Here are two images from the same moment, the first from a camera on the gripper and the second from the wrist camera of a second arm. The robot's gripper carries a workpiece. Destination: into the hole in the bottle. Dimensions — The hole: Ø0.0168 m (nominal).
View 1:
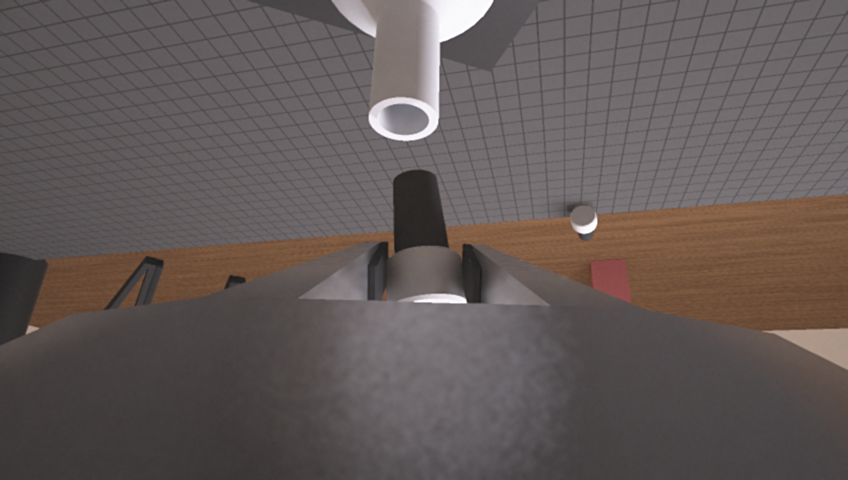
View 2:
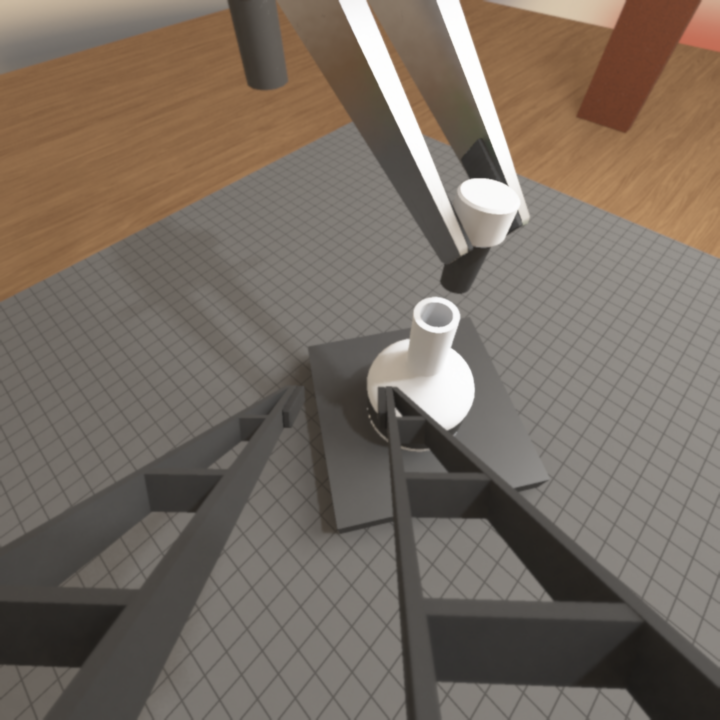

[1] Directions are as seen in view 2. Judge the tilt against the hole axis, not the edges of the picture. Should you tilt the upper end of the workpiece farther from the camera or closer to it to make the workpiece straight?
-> closer
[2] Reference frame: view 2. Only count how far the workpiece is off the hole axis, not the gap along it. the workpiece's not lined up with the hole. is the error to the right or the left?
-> to the right
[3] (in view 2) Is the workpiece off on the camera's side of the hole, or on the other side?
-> the other side
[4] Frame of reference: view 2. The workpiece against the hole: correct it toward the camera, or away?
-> toward the camera
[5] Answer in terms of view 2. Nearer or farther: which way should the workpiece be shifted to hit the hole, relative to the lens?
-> Nearer
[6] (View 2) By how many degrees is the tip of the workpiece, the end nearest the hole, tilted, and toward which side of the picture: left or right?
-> 4° to the left
